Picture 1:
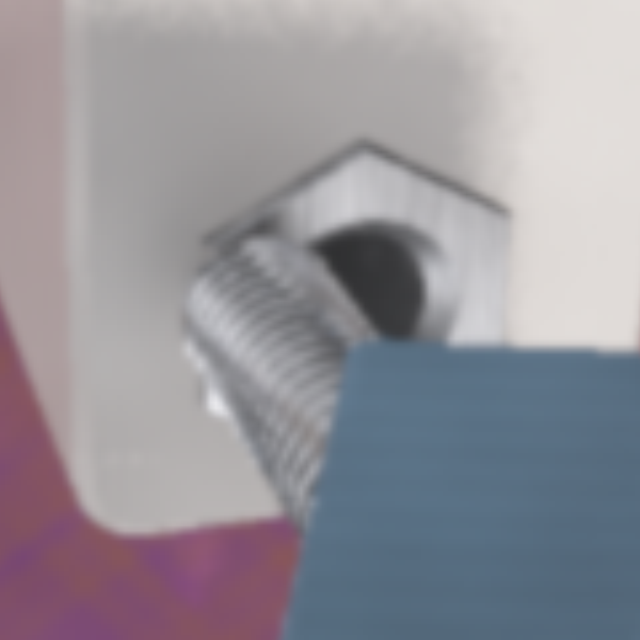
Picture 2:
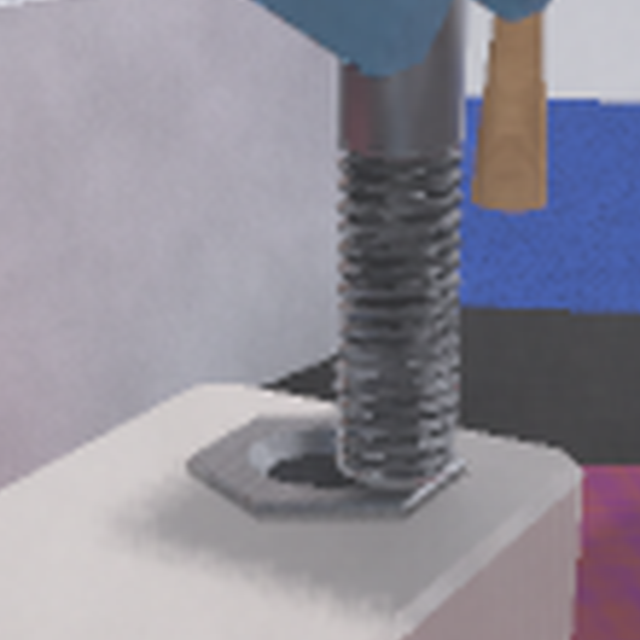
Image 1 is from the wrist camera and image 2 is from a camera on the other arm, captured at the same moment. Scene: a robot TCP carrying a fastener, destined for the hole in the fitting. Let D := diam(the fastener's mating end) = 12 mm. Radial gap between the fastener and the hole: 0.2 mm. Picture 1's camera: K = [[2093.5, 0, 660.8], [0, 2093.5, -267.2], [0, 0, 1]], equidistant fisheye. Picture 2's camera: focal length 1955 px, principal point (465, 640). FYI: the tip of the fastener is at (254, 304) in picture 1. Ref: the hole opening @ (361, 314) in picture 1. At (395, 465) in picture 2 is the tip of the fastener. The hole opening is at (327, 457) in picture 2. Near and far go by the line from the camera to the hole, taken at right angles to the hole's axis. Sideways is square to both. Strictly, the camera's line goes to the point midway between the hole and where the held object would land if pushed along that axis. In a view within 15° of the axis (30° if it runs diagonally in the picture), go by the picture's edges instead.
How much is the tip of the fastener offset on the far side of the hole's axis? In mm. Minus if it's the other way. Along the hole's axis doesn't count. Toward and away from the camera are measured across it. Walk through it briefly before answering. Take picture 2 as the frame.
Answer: Picture 2: leading end at (395, 465), hole at (327, 457)
Picture 1: leading end at (254, 304), hole at (361, 314)
Let g be the gap along the axis, d the offset away from picture 2's camera, and s the offset to the right in picture 2
s ≈ 6.8 mm
In picture 2 it looks -0.7 mm out along the axis: 0.93 g + 0.36 d - 0.01 s = -0.7
In picture 1 it looks -5.1 mm out along the axis: 0.56 g + 0.82 d - 0.08 s = -5.1
Solving: g = 2.0 mm, d = -6.9 mm
Answer: -6.9
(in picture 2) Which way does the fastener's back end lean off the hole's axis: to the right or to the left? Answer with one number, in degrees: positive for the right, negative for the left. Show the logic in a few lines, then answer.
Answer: Leading end at (395, 465)
30 mm back along its center line: (400, 158)
If it were straight, that would be at (405, 158)
The difference has a component of 5.1 px to the left
At about 10.99 px/mm, that's 5.1 / 10.99 = 0.5 mm
Its back end leans asin(0.5 / 30) = 1° that way, so its leading end points to the right
Answer: -1
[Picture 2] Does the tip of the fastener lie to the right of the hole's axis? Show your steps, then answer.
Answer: Leading end at (395, 465), hole at (327, 457)
Gap along the axis ≈ 2.0 mm
Pushed straight in, it lands at (395, 484)
Its miss has a component of 68.5 px to the right
Scale that way ≈ 10.03 px/mm
Offset = 68.5 / 10.03 = 6.8 mm
Answer: yes
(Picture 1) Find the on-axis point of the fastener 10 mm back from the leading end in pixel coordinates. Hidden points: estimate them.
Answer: (296, 368)
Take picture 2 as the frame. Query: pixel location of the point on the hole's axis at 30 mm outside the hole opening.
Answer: (331, 160)
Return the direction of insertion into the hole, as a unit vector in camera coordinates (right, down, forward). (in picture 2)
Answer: [-0.04, 0.89, 0.45]
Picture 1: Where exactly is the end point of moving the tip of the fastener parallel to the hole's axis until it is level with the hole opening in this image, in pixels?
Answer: (246, 292)
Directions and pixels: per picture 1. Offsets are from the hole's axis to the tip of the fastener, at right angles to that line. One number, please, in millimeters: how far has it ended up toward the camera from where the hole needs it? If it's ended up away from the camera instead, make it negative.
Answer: +7.3 mm
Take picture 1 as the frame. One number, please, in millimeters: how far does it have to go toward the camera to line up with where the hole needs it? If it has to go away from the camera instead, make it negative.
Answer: -7.3 mm
